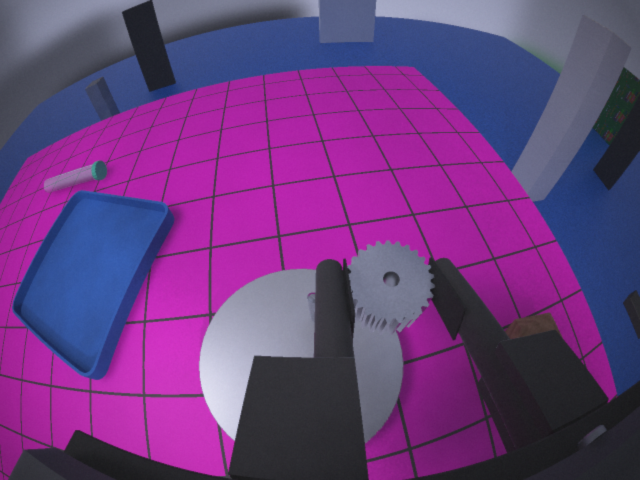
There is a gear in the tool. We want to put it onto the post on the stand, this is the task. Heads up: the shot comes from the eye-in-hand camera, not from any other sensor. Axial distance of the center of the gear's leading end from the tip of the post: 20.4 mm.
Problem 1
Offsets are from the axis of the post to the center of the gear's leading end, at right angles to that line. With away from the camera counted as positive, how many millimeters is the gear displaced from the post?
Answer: -3.2 mm
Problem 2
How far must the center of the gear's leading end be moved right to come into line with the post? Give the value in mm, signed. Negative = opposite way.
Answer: -27.4
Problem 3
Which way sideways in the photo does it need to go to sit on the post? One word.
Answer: left
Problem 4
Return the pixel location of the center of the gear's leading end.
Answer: [384, 296]
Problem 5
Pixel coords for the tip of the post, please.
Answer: [312, 296]
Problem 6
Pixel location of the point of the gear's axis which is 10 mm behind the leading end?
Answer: [389, 284]
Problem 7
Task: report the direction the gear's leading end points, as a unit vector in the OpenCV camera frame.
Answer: [0.04, 0.55, 0.84]
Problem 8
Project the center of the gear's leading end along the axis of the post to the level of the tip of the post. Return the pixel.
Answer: [374, 314]
